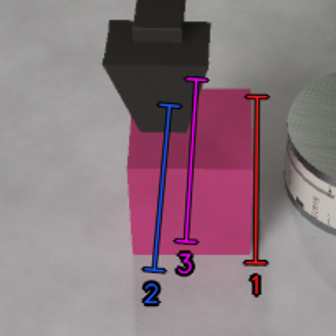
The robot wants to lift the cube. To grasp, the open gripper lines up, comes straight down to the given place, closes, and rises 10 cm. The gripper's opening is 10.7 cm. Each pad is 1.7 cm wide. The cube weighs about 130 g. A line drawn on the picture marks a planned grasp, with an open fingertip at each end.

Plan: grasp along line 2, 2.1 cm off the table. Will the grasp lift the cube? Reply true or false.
true
